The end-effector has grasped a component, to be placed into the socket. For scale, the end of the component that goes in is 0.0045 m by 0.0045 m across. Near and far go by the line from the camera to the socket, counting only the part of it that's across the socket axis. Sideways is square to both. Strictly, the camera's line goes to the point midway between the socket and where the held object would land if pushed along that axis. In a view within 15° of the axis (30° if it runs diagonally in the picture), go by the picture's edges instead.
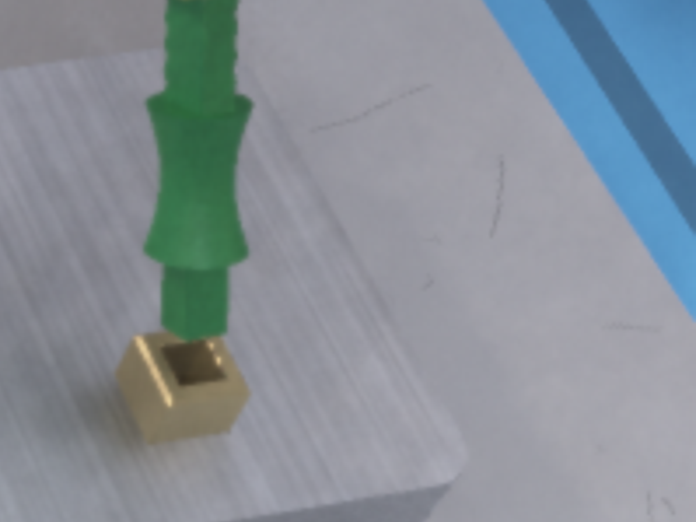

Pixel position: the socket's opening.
(193, 361)
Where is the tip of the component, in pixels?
(194, 330)
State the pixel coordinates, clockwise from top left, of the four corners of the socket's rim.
(160, 345), (206, 338), (226, 378), (180, 385)
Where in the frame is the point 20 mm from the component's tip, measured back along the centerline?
(198, 133)
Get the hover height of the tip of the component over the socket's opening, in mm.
4.4
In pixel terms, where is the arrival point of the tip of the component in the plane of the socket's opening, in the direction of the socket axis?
(180, 356)
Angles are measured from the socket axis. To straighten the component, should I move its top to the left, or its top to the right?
Top to the right
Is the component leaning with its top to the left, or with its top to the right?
Top to the left
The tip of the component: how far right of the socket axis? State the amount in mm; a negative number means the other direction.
-1.3
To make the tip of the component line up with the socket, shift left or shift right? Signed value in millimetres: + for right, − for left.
1.3
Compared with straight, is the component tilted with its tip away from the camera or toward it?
It's tilted with its tip toward the camera.
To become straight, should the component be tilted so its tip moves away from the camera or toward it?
It should be tilted so its tip moves away from the camera.
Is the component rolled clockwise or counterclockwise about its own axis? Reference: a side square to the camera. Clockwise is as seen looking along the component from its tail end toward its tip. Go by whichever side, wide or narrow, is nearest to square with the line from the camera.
counterclockwise
